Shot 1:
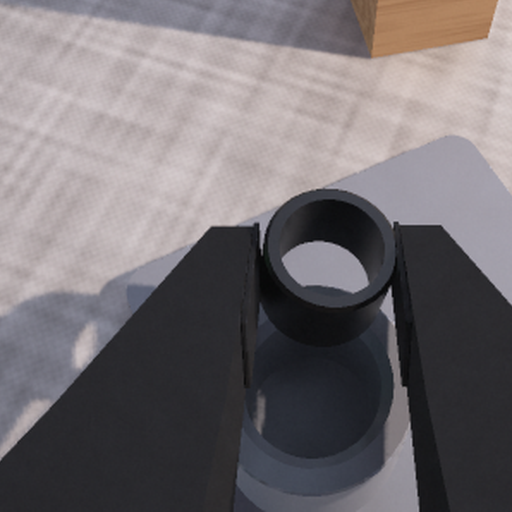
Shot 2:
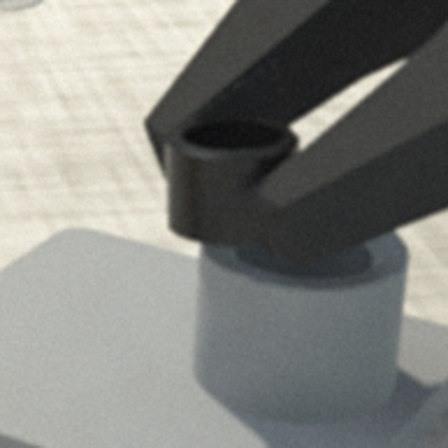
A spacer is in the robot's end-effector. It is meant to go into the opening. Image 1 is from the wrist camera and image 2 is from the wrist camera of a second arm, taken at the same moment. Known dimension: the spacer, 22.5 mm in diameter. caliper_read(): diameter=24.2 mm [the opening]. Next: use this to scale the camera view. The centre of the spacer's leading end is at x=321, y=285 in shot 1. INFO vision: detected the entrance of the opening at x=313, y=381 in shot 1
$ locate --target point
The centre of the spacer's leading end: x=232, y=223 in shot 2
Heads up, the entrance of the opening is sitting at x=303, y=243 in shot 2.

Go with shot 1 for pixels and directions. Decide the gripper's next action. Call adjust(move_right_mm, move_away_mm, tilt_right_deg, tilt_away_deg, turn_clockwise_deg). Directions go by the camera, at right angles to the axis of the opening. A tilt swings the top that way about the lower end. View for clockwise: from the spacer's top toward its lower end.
adjust(-0.6, -15.1, -6, 0, 0)
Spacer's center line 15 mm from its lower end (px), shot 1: x=332, y=247
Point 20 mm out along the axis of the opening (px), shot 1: x=315, y=340
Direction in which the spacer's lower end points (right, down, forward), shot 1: [-0.14, 0.59, 0.79]
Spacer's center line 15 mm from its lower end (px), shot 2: x=232, y=139
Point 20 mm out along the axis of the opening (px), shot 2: x=313, y=136
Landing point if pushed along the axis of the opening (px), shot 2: x=230, y=258
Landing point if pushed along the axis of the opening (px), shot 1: x=320, y=300
